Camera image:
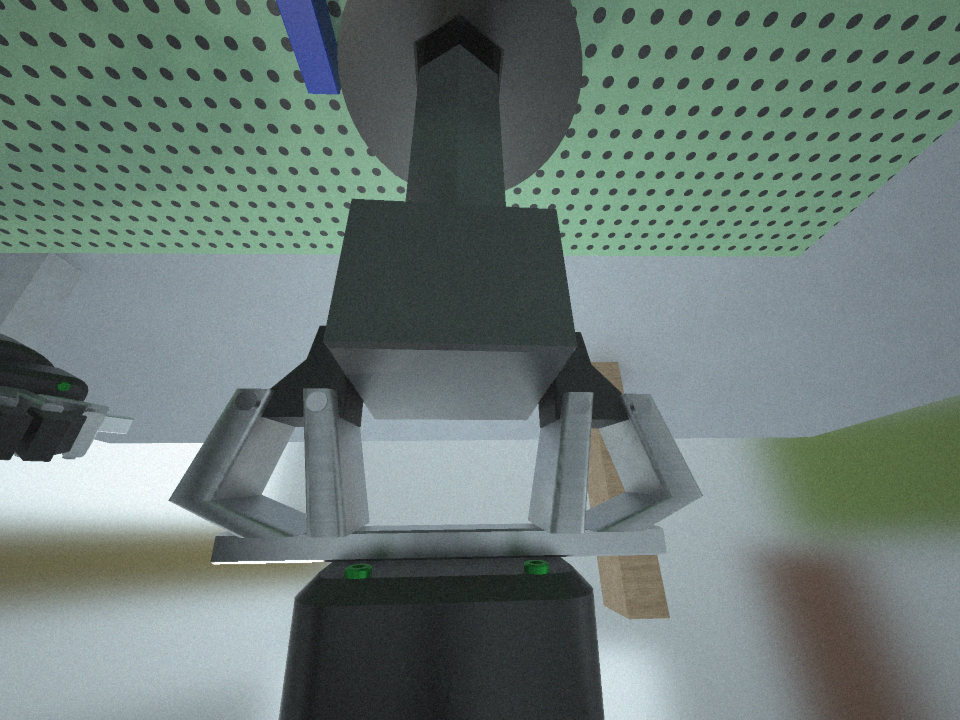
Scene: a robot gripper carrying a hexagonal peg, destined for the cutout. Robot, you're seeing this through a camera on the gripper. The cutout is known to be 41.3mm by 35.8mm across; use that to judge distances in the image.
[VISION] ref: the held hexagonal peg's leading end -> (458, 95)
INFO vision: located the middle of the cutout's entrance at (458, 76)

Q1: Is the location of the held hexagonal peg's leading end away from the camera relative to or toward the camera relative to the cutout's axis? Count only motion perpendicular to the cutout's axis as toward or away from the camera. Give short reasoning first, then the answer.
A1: Tip at (458, 95), cutout at (458, 76)
Gap along the axis ≈ 15.7 mm
Pushed straight in, it lands at (458, 74)
Its miss has a component of 1.6 px toward the camera
Scale that way ≈ 2.6 px/mm
Offset = 1.6 / 2.6 = 0.6 mm
Answer: toward

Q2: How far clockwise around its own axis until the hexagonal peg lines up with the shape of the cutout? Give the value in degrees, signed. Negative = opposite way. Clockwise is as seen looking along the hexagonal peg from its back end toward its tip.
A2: 0

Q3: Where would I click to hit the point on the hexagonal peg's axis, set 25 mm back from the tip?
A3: (457, 131)

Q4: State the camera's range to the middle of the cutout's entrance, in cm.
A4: 20.2 cm

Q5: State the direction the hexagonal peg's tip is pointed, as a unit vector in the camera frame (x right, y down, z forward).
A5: [-0.02, -0.90, 0.44]

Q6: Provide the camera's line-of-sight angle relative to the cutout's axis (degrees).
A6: 26°

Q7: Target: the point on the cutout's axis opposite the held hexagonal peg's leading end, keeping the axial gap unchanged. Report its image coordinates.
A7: (458, 96)

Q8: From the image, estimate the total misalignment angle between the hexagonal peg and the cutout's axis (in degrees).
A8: 0°
